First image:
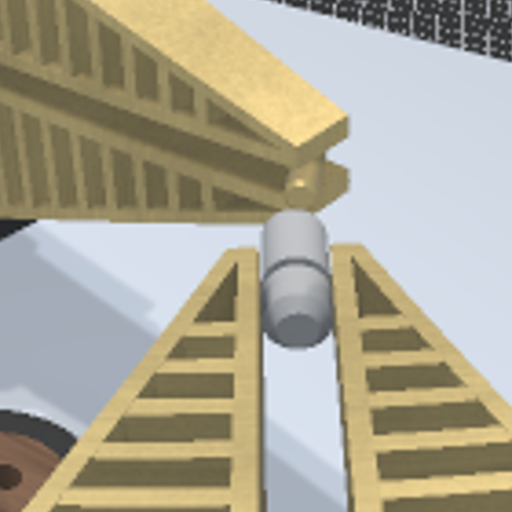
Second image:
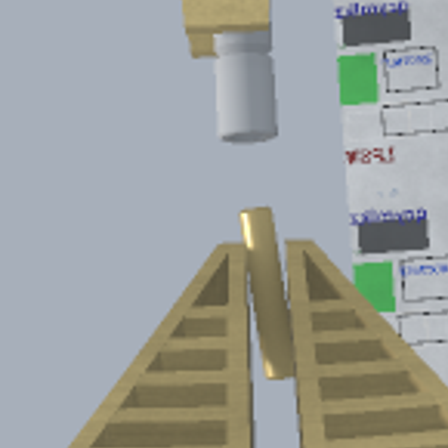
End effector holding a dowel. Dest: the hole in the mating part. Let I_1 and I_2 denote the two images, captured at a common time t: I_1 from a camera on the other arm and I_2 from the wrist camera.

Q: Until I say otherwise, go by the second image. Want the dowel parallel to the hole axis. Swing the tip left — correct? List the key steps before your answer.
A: Tip at (254, 208)
20 mm back along its center line: (273, 327)
If it were straight, that would be at (262, 329)
The difference has a component of 11.9 px right
At about 6.28 px/mm, that's 11.9 / 6.28 = 1.9 mm
Its rear end leans asin(1.9 / 20) = 5° that way, so its tip points left
So: No
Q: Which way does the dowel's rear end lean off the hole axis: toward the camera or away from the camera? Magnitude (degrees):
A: 7° away
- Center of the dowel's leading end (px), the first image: (300, 197)
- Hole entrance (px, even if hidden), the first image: (294, 235)
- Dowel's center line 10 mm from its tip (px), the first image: (306, 171)
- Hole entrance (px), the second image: (248, 137)
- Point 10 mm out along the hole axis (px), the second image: (251, 197)
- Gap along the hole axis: 11.6 mm
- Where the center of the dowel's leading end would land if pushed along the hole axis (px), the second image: (250, 139)
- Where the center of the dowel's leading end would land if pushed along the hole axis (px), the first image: (302, 237)
